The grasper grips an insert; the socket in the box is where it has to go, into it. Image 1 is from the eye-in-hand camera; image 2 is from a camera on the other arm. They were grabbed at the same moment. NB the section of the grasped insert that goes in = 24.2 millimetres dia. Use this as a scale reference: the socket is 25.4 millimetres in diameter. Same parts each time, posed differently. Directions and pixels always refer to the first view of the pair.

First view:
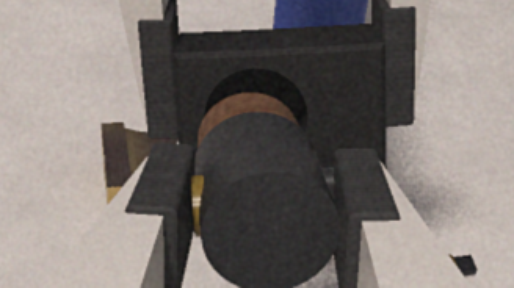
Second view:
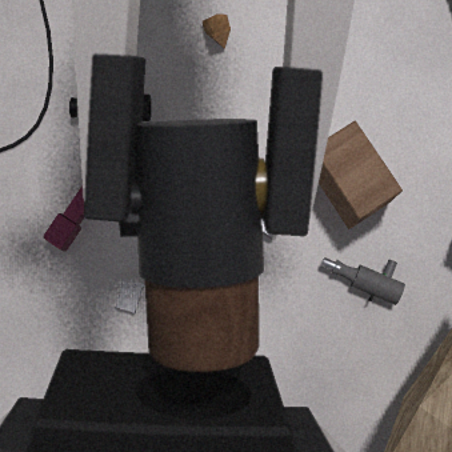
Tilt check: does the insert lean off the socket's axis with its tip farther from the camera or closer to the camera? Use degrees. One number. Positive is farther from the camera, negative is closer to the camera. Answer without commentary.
-1
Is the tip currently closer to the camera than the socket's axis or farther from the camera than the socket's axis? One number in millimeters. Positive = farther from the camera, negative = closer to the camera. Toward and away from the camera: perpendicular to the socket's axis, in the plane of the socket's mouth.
3
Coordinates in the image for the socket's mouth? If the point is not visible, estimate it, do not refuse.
[256, 117]
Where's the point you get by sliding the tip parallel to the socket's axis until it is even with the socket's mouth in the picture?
[248, 127]

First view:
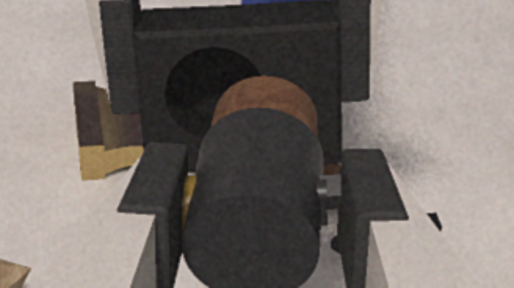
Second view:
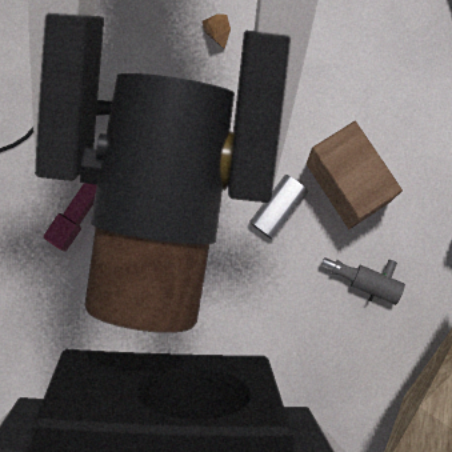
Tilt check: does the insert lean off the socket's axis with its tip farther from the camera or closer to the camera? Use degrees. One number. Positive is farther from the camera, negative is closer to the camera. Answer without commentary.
-7
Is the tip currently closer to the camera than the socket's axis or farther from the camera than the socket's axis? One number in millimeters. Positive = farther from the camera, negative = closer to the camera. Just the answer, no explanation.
1
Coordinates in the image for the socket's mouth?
[214, 94]
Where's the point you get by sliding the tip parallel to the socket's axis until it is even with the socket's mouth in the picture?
[262, 94]

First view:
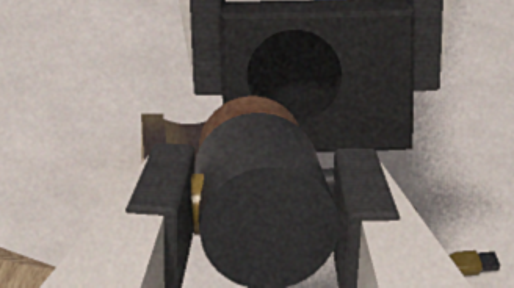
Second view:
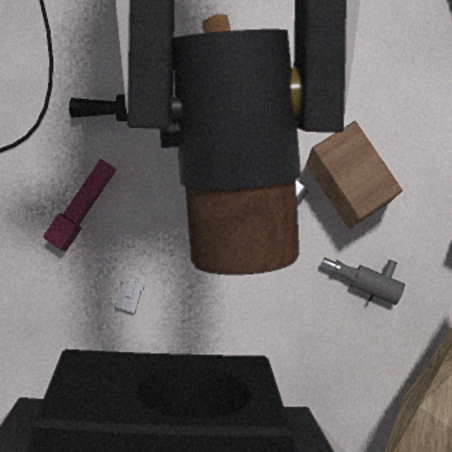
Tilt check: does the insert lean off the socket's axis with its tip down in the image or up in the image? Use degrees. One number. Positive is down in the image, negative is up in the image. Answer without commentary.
-1
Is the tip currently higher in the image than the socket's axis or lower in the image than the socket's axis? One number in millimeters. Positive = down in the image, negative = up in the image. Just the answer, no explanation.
10
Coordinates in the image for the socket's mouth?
[294, 75]
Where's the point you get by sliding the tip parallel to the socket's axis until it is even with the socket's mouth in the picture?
[255, 111]

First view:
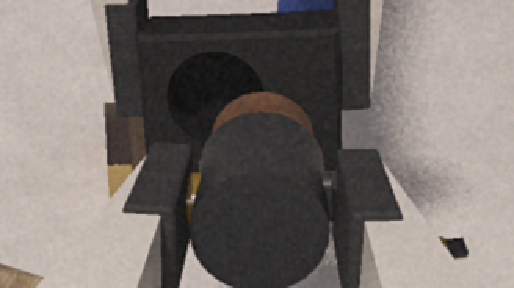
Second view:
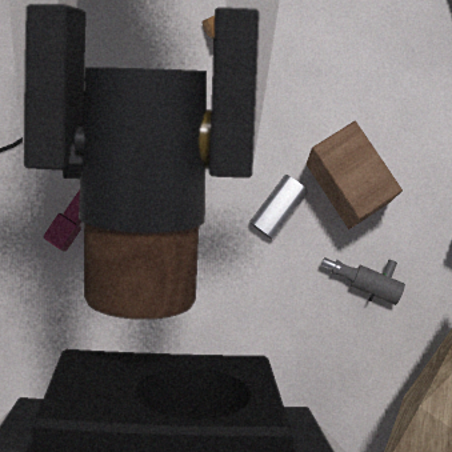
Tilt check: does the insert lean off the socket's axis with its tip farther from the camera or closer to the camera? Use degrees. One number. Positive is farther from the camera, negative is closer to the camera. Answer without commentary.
0
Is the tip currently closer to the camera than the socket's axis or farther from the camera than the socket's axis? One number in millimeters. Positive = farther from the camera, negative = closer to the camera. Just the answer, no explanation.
2
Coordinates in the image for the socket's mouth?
[215, 98]
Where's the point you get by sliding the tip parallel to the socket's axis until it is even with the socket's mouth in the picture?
[263, 112]

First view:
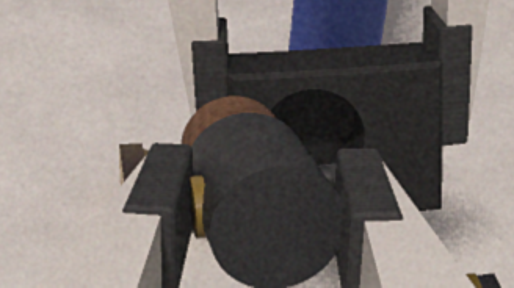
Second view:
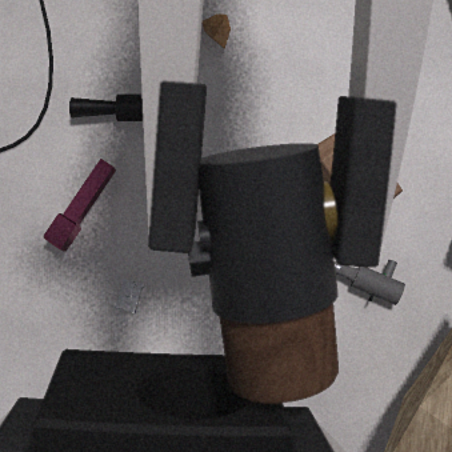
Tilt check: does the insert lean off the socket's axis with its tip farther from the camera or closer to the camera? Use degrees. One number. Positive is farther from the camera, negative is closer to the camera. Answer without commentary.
-2
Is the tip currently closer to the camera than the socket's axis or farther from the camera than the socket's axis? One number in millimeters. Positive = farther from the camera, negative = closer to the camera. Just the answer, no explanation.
-3
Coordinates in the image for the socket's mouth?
[312, 139]
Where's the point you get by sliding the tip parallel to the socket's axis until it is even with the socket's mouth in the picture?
[231, 138]
